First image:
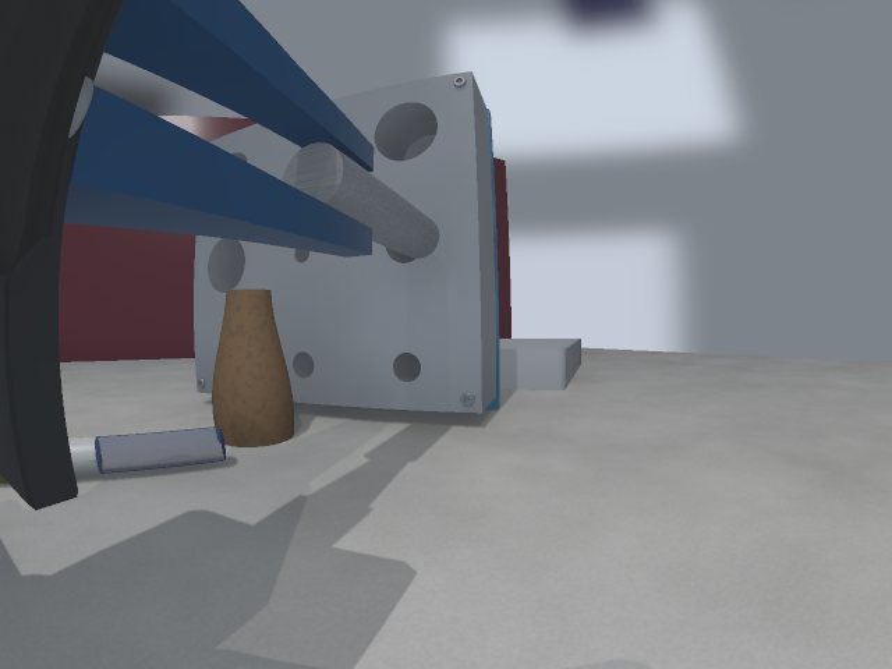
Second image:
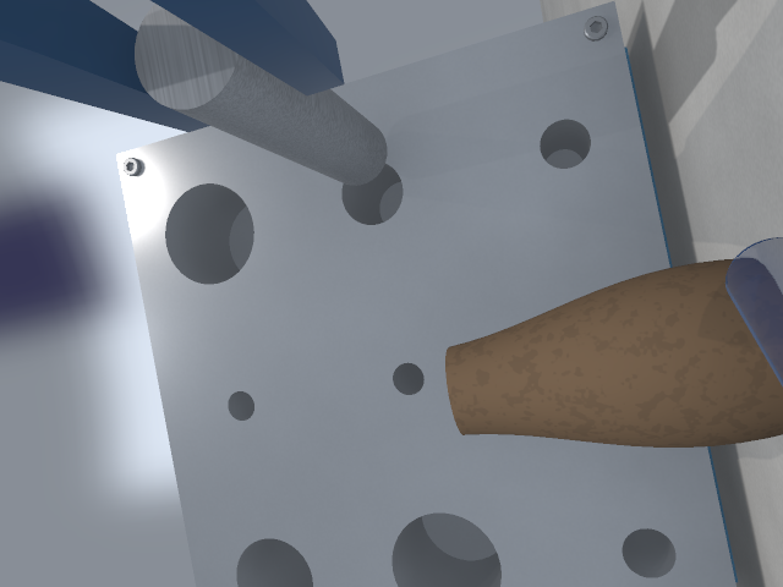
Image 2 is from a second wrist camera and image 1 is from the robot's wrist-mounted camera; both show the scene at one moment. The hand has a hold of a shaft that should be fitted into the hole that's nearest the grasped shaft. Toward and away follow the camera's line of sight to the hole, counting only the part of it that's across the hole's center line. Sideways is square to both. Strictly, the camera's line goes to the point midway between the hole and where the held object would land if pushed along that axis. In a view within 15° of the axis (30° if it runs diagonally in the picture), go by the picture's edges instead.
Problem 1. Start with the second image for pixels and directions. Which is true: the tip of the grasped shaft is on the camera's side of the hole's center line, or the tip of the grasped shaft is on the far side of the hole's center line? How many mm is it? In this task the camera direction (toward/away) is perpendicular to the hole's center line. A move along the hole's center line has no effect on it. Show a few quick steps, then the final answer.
The second image: tip at x=356, y=152, hole at x=371, y=192
The first image: tip at x=418, y=237, hole at x=404, y=242
Let g be the gap along the axis, d the offset away from the second image's camera, and s the offset downward in the second image
s ≈ -7.3 mm
In the second image it looks 7.8 mm out along the axis: 0.32 g + 0.94 d + 0.06 s = 7.8
In the first image it looks -3.8 mm out along the axis: 0.4 g - 0.17 d + 0.9 s = -3.8
Solving: g = 9.3 mm, d = 5.6 mm
=> far side, 5.6 mm
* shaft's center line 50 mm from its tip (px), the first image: x=358, y=202
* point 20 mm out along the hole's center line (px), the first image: x=385, y=232
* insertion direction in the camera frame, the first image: [0.27, -0.03, 0.96]
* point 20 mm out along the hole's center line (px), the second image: x=347, y=181
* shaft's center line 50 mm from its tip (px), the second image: x=264, y=97
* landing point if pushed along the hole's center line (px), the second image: x=366, y=159
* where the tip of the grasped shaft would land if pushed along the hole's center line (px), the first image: x=425, y=241
